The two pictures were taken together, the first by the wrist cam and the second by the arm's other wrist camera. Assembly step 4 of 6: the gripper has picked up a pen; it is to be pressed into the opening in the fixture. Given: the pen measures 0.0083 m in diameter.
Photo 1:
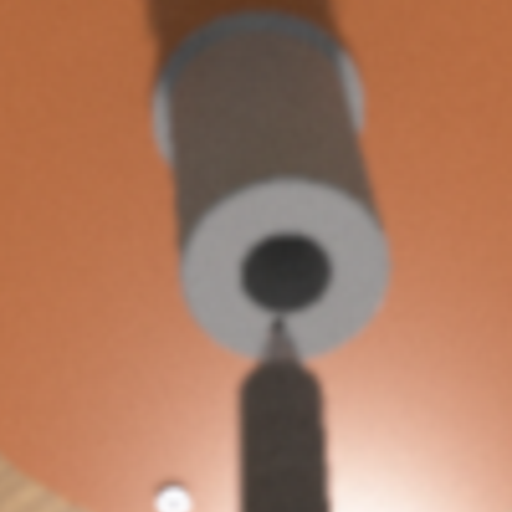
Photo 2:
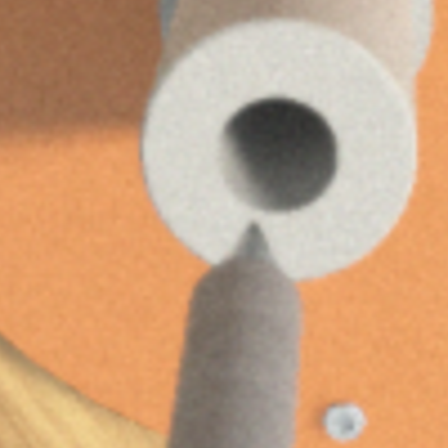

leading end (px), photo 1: [278, 320]

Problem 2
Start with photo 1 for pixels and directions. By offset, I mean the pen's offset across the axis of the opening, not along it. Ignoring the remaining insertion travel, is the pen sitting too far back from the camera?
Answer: No.

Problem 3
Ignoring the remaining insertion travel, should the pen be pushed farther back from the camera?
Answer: Yes.
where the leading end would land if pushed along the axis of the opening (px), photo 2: [262, 175]
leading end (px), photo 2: [254, 226]
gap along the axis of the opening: 12.0 mm
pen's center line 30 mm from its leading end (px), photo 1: [284, 489]

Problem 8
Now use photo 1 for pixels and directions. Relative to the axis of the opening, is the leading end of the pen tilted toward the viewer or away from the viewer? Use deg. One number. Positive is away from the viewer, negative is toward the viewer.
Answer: 0
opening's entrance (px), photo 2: [277, 155]
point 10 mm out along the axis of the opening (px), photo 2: [272, 197]
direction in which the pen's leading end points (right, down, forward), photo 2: [0.04, -0.45, 0.89]
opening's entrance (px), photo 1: [286, 273]

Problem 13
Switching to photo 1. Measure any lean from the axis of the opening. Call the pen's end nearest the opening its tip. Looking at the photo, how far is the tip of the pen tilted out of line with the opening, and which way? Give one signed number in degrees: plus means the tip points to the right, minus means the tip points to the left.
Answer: 4°
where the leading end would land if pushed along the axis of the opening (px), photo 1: [269, 264]
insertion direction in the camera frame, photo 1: [-0.14, -0.50, 0.85]
